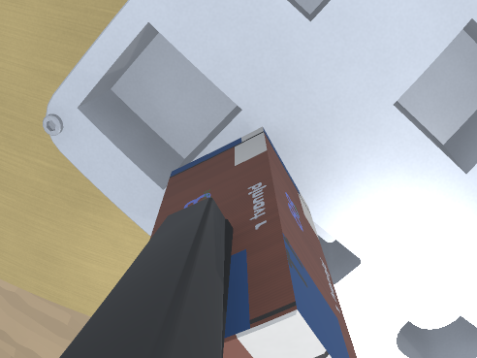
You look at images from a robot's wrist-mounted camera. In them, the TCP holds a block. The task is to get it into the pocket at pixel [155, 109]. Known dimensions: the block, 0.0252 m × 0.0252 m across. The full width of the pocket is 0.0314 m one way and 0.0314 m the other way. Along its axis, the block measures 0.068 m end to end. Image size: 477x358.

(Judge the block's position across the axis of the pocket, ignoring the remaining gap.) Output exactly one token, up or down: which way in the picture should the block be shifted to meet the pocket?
up
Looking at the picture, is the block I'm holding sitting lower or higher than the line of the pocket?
lower
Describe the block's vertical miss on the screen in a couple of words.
Too far down
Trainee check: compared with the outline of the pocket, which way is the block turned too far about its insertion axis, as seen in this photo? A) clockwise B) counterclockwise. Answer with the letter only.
A
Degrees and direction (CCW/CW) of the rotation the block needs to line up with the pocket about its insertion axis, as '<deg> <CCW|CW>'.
20 CCW
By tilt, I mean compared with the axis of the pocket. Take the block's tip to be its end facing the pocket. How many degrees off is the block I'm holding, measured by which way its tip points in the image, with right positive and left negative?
-9°
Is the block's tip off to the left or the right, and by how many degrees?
The left, 9°
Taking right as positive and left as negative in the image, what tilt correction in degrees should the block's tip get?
9°
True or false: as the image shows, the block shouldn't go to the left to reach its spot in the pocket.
False
